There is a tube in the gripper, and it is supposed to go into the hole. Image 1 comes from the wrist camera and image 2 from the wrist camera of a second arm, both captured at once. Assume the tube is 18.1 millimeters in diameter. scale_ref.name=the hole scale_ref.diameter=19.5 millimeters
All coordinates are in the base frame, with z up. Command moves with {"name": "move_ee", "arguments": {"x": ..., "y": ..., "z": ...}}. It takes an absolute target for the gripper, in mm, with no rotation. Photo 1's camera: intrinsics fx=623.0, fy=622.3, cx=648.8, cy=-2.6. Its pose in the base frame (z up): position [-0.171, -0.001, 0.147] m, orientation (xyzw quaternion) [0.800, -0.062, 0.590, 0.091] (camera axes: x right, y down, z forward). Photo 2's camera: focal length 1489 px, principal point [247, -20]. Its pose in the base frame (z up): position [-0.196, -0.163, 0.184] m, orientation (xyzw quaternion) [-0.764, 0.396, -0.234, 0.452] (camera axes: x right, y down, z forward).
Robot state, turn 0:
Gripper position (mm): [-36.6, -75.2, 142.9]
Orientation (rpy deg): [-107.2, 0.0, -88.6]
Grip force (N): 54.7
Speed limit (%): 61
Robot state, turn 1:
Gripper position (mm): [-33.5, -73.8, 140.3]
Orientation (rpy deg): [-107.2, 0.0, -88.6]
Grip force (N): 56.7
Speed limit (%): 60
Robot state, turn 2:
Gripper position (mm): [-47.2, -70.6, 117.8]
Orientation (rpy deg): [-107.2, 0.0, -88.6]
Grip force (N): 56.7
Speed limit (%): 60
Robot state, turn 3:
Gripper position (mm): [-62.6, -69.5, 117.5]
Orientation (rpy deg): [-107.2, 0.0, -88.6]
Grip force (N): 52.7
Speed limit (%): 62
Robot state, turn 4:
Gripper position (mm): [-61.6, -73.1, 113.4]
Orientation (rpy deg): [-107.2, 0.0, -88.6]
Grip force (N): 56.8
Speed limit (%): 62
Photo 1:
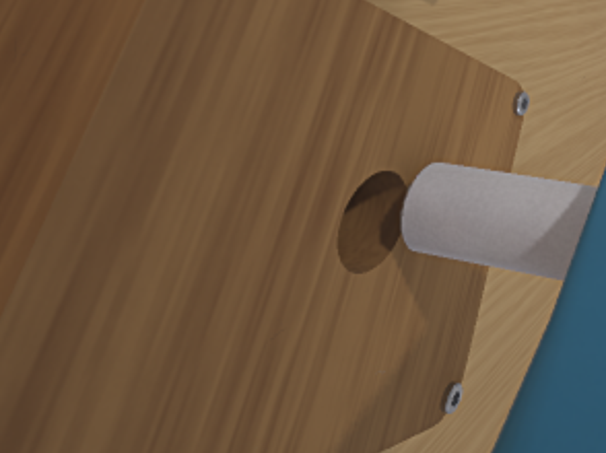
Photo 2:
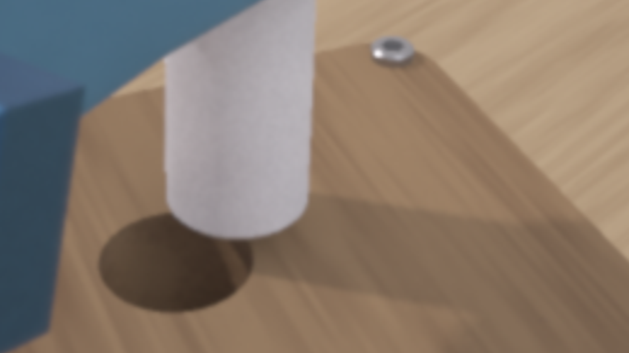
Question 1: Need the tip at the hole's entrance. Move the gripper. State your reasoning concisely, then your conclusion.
Now at [-61.6, -73.1, 113.4]
Move by [-10.4, 1.9, -3.7]
x: -61.6 - 10.4 = -72.0
y: -73.1 + 1.9 = -71.2
z: 113.4 - 3.7 = 109.7
Answer: {"name": "move_ee", "arguments": {"x": -72.0, "y": -71.2, "z": 109.7}}
